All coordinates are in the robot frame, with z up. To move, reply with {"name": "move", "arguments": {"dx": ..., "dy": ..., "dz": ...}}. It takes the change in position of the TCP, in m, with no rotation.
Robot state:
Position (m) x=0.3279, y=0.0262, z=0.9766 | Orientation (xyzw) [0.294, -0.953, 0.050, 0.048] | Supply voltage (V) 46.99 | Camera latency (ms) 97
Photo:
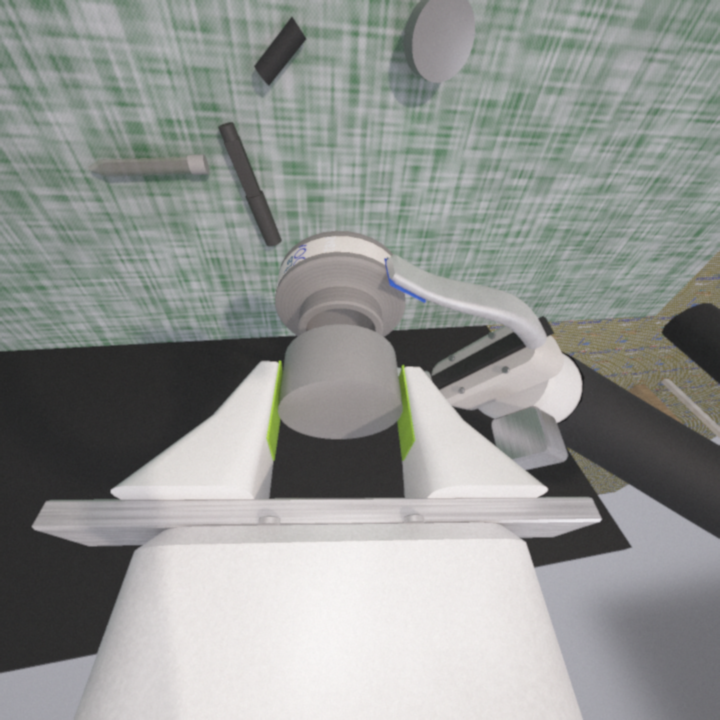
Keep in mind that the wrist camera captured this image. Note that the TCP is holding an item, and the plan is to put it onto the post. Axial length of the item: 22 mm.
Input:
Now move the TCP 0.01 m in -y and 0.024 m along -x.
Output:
{"name": "move", "arguments": {"dx": -0.0240, "dy": -0.0100, "dz": 0.0000}}
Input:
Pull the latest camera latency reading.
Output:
97 ms
